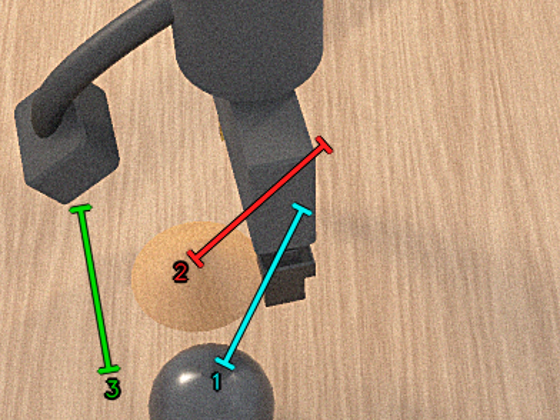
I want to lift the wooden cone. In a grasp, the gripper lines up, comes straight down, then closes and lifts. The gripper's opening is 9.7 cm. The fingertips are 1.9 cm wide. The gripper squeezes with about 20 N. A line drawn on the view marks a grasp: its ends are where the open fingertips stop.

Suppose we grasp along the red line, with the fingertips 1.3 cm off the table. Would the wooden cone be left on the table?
Yes
